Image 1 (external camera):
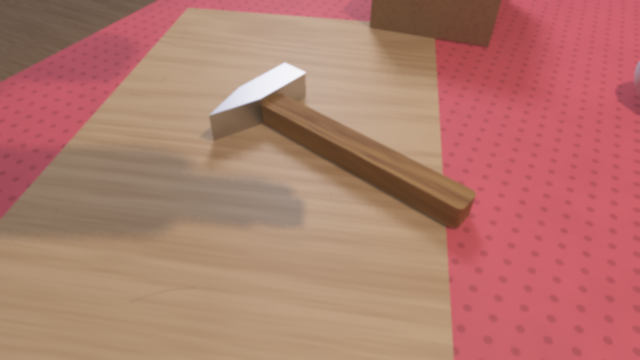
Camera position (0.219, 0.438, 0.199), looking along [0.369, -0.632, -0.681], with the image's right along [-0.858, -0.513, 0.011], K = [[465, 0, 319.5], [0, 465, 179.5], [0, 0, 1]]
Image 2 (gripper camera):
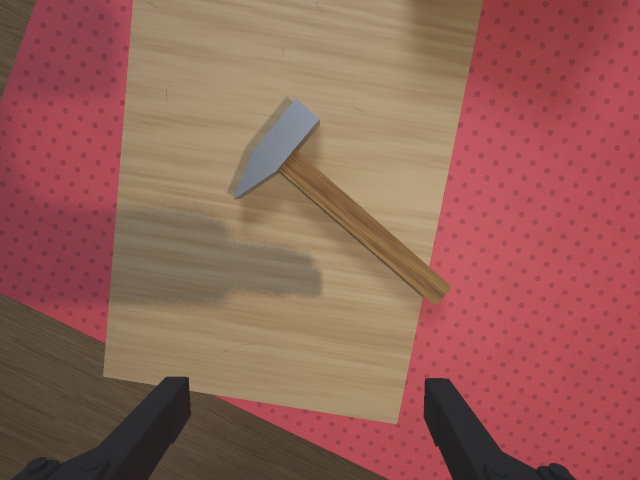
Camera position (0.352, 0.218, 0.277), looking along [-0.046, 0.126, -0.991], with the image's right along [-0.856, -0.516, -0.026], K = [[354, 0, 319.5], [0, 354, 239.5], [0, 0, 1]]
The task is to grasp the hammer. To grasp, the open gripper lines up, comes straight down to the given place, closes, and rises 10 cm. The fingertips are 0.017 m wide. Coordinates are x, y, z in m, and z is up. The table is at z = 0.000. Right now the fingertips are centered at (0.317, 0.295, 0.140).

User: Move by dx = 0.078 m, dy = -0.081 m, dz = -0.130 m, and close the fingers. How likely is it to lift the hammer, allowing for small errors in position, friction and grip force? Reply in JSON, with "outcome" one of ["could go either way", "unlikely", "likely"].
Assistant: {"outcome": "likely"}

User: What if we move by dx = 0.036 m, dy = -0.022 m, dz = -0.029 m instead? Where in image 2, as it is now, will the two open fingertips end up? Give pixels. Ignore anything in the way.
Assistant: (170, 289) and (370, 289)

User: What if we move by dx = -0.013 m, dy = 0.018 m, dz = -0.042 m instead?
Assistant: (224, 390) and (404, 392)

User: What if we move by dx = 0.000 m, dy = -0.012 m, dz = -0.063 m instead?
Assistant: (240, 319) and (406, 320)

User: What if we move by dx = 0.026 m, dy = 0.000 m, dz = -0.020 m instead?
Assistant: (158, 344) and (365, 344)
